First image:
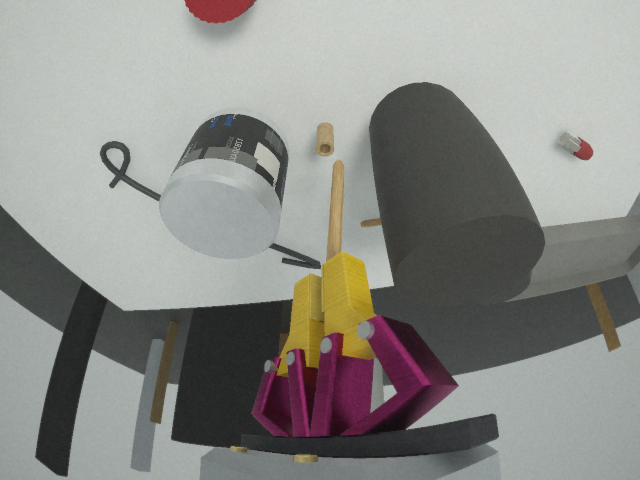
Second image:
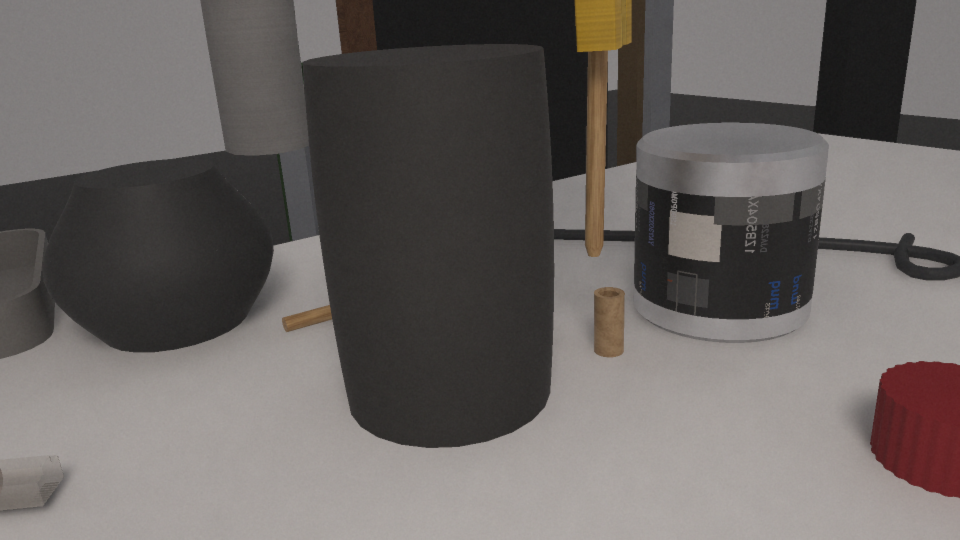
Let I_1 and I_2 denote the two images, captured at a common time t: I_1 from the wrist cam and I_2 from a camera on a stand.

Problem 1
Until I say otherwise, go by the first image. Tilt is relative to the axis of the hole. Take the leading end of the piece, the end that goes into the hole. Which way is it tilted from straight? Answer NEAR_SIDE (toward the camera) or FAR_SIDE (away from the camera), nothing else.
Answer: NEAR_SIDE

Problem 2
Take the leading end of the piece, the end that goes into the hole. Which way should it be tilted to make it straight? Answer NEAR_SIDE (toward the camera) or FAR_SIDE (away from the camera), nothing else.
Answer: FAR_SIDE
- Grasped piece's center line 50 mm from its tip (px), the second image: [597, 87]
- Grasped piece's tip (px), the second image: [593, 255]
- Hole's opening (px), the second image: [609, 292]

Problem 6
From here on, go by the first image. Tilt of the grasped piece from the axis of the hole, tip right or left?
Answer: Right

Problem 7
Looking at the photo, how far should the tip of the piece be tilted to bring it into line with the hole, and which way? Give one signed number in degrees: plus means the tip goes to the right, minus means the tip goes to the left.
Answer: -4°
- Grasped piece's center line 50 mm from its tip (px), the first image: [334, 249]
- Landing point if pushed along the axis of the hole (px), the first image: [337, 145]
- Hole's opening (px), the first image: [325, 149]
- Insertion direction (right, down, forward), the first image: [0.00, -0.77, 0.64]
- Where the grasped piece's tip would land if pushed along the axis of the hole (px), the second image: [593, 298]
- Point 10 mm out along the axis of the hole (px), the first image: [325, 160]
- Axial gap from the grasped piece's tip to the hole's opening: 14.4 mm
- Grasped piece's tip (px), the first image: [338, 162]

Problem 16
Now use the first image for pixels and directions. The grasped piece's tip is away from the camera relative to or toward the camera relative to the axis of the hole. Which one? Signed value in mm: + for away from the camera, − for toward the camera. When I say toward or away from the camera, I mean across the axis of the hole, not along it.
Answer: -2.2

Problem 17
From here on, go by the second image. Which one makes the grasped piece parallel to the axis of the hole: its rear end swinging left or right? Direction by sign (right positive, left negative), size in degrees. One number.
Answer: -1

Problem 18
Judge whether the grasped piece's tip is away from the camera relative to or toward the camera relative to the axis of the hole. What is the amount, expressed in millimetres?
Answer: Toward, 5.3 mm
